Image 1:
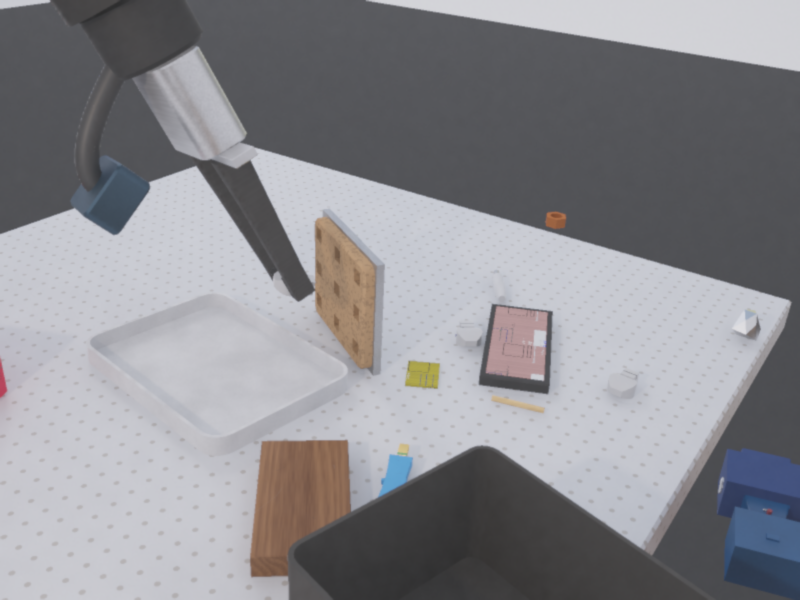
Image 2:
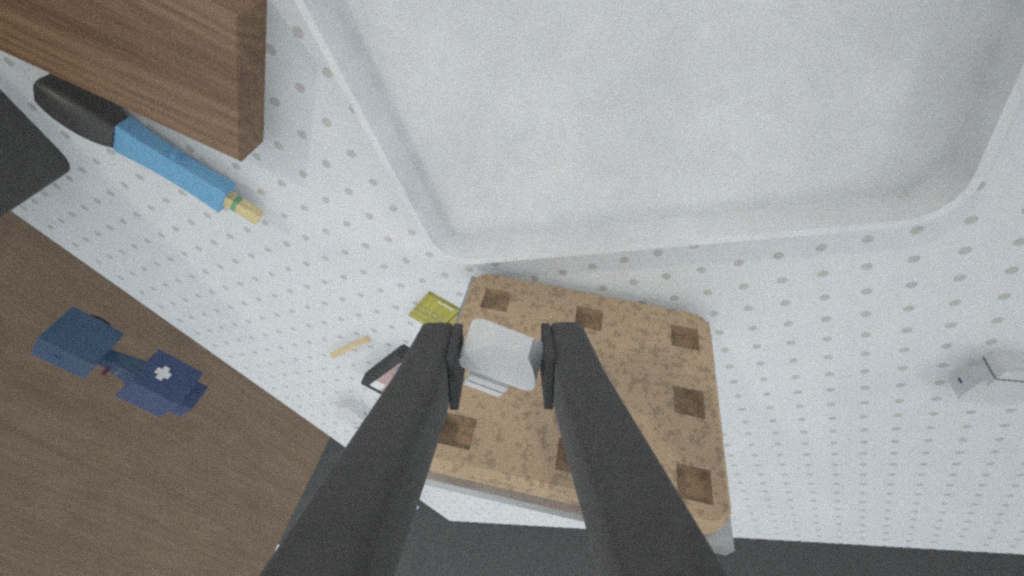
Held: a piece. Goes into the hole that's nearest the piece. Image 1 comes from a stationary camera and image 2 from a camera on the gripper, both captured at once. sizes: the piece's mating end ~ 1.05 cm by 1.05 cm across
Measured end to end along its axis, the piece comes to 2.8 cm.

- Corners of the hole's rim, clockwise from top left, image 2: (446, 412), (477, 419), (469, 450), (436, 442)
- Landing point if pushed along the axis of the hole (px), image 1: (352, 278)
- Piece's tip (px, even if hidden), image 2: (486, 374)
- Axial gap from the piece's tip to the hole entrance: 29.6 mm
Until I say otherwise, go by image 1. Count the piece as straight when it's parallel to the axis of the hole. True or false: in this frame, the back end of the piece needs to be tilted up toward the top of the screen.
False
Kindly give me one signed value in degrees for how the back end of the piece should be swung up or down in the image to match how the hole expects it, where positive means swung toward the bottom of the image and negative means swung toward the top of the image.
+17°
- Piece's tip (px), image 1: (313, 285)
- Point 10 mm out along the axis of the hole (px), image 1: (343, 279)
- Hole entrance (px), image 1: (357, 276)
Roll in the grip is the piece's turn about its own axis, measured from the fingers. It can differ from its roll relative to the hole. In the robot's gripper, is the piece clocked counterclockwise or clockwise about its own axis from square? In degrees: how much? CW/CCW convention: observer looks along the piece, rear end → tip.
17° clockwise
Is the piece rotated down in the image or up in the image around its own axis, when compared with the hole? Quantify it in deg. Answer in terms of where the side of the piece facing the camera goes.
3° down
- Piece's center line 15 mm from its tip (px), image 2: (499, 357)
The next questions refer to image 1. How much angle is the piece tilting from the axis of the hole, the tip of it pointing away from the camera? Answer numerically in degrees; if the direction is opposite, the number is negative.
-7
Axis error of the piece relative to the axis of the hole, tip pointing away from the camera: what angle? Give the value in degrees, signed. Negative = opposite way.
-7
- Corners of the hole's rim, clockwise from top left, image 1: (354, 266), (360, 273), (359, 287), (353, 280)
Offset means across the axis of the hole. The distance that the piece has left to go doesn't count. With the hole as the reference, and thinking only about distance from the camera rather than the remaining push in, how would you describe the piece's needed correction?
Closer to the camera
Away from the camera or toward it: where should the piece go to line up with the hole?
Toward it
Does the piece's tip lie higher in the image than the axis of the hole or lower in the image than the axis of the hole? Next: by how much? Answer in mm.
0.9 mm lower
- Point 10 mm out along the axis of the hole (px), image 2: (457, 416)
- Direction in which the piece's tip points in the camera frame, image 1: [0.95, 0.13, 0.27]
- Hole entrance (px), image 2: (457, 430)
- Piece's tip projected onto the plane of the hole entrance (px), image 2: (484, 421)
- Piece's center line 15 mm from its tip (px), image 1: (292, 282)
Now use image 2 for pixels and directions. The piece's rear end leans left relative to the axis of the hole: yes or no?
No
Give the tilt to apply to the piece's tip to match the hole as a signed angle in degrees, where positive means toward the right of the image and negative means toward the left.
+11°
